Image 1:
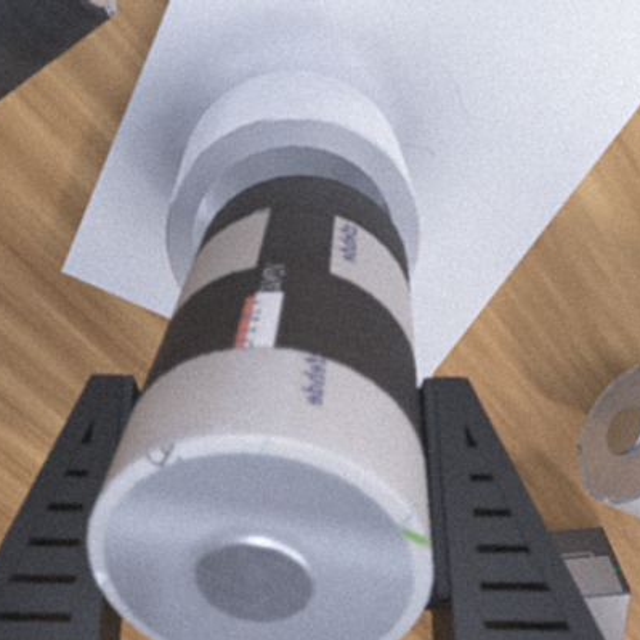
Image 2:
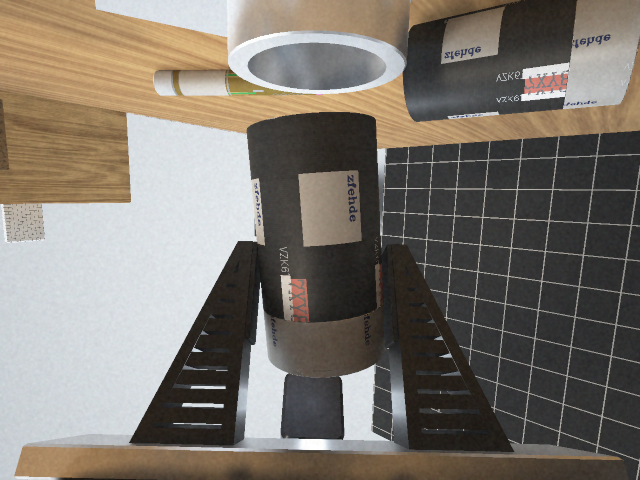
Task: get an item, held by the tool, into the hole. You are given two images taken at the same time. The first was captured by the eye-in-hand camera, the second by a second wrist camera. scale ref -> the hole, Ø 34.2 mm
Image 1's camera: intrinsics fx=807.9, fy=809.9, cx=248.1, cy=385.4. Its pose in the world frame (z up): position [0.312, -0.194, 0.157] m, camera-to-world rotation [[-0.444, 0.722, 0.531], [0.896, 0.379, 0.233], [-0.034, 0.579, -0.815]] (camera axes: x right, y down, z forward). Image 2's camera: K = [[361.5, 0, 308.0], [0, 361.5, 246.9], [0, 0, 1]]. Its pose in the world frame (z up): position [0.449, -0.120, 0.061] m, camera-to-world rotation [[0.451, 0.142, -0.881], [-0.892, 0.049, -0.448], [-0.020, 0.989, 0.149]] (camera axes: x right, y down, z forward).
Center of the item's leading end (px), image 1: (301, 276)
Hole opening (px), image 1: (292, 244)
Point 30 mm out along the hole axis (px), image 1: (295, 338)
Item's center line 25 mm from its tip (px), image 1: (287, 364)
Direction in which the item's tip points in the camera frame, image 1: [0.12, -0.57, 0.81]
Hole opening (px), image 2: (316, 70)
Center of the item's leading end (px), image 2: (310, 125)
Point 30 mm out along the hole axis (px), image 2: (314, 192)
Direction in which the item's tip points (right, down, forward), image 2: [-0.07, -0.99, -0.15]
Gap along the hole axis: 13.1 mm
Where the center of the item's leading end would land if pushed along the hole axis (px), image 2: (311, 71)
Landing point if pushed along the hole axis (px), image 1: (299, 239)
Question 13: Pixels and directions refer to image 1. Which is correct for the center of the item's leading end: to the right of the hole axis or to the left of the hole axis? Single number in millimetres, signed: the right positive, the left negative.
1.2
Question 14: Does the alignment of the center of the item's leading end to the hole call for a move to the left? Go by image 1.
Yes
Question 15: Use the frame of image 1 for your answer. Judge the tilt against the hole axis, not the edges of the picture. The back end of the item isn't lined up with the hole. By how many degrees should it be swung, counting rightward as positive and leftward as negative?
+5°
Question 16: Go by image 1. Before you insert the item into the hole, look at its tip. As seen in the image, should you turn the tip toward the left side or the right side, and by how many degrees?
The left side, 5 degrees
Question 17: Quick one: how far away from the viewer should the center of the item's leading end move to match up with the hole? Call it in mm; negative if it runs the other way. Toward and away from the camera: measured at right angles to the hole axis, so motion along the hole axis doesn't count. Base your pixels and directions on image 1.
0.8
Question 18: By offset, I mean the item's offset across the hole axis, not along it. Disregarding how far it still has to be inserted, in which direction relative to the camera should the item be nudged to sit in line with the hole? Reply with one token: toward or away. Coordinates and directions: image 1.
away
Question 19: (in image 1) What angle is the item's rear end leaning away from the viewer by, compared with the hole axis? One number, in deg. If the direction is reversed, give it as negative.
0
